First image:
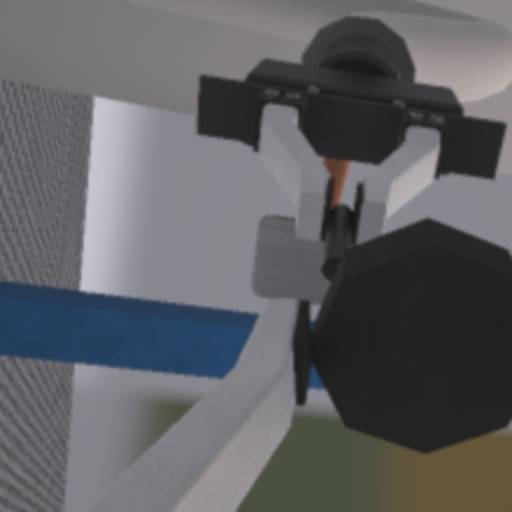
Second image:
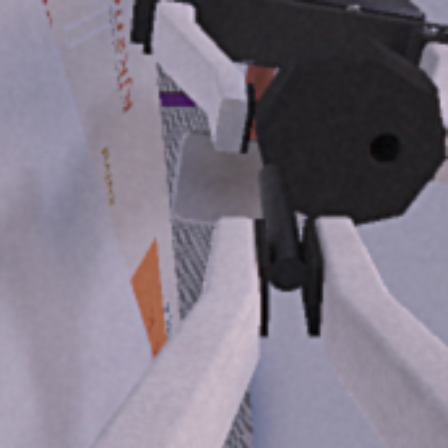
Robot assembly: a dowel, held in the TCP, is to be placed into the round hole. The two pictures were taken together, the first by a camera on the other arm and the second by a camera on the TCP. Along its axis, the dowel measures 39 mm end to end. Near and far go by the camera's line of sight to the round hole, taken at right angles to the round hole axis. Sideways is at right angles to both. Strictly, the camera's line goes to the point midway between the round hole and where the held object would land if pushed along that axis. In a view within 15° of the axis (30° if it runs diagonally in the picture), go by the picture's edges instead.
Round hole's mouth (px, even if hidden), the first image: (459, 319)
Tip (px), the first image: (335, 269)
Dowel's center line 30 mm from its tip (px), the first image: (340, 225)
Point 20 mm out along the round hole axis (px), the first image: (449, 280)
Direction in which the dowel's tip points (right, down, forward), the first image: [0.00, 0.44, -0.90]
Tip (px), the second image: (273, 178)
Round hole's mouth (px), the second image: (385, 149)
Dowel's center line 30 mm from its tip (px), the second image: (283, 247)
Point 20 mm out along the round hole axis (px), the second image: (403, 184)
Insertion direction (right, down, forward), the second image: [-0.01, -0.42, 0.91]
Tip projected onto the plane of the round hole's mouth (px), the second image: (267, 142)
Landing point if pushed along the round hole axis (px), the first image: (330, 309)
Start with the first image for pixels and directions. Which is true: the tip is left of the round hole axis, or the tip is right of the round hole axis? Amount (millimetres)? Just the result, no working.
Left, 26 mm
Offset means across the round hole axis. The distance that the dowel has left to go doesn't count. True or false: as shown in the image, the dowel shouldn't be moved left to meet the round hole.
True
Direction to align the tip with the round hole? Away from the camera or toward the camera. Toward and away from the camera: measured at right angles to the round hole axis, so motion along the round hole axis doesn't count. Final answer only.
Away
